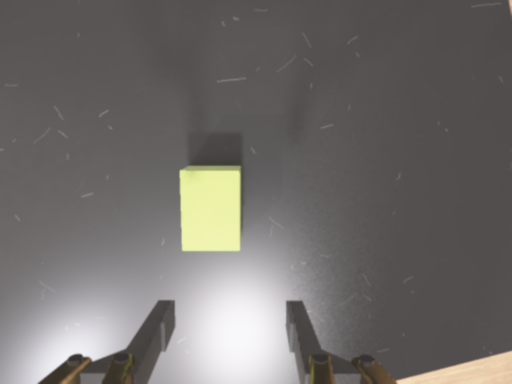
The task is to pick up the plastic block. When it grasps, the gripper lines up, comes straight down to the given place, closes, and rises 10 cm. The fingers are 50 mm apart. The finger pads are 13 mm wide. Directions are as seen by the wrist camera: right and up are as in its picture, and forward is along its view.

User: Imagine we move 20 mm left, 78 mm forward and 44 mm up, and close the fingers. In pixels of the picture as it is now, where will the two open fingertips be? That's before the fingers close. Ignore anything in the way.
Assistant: [169, 208] and [245, 209]

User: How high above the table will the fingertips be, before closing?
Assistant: 25 mm

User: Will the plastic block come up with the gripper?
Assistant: Yes

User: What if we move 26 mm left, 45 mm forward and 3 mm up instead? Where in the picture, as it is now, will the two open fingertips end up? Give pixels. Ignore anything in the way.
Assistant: [146, 282] and [234, 282]

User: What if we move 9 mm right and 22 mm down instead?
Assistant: [194, 360] and [305, 361]

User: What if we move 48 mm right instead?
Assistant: [280, 313] and [391, 313]

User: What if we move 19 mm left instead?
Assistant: [132, 313] and [243, 313]
